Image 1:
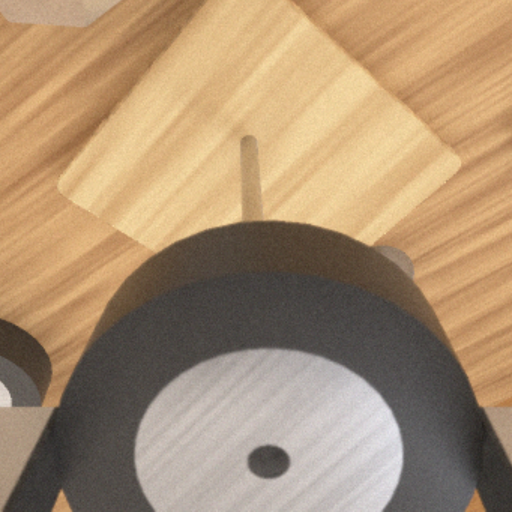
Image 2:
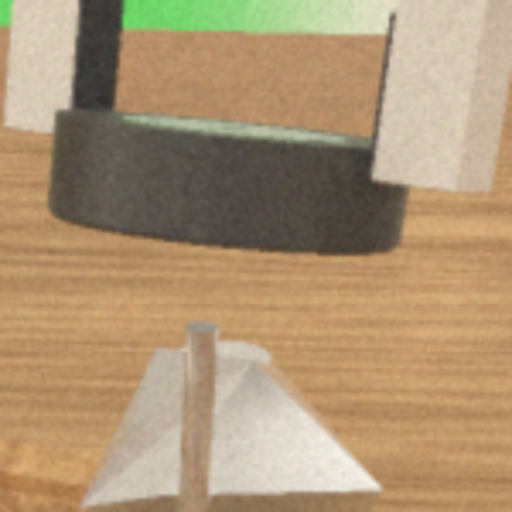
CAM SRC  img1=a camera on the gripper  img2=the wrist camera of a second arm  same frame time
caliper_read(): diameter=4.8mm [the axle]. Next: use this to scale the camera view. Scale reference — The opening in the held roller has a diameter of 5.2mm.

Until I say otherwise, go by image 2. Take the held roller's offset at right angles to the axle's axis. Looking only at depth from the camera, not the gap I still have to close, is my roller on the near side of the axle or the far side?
It's on the far side.
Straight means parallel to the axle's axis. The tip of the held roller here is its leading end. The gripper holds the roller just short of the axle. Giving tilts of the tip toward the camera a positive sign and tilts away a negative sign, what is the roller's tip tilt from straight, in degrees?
+10.8°
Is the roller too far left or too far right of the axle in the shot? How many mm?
Right, 2.3 mm
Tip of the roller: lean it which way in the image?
Right
